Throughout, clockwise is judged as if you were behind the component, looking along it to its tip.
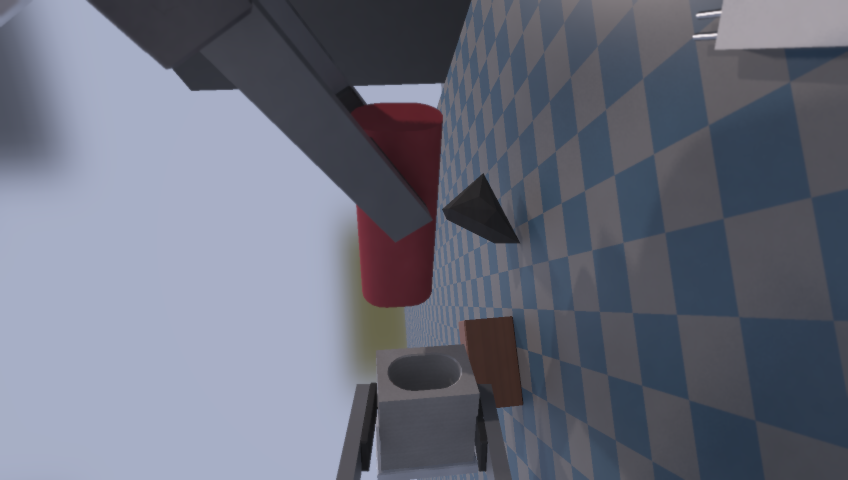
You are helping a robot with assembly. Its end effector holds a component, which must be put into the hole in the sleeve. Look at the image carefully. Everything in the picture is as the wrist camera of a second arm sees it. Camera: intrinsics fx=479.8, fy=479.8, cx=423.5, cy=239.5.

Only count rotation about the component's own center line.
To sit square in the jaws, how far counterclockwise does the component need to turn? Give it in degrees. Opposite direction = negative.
+13
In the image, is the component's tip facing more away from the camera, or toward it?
Away
